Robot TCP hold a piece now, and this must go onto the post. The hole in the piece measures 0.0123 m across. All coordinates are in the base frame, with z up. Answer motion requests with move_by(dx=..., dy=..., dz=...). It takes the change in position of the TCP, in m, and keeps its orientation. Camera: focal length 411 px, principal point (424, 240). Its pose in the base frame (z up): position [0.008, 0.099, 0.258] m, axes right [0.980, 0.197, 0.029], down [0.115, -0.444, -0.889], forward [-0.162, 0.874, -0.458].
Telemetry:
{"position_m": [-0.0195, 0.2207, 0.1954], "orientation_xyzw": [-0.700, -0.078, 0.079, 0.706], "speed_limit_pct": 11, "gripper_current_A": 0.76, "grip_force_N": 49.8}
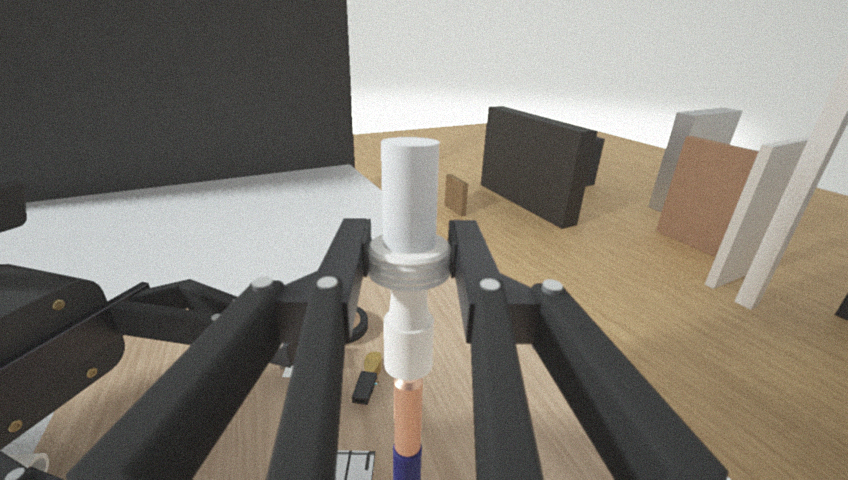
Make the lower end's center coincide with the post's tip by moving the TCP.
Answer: move_by(dx=-0.0011, dy=0.0053, dz=-0.0109)
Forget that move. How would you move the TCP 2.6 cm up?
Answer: move_by(dx=0.0000, dy=0.0000, dz=0.0260)
